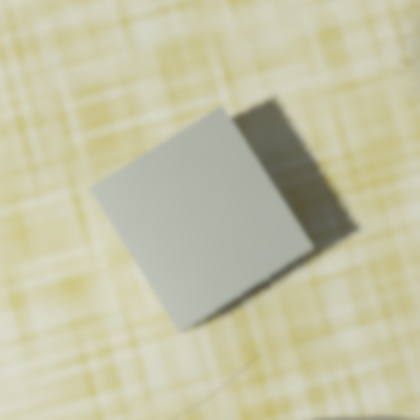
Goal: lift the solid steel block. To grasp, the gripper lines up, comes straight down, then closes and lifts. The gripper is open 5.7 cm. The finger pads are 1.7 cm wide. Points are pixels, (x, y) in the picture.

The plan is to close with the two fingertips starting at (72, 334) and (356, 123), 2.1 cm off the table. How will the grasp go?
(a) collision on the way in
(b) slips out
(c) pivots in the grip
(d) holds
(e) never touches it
e
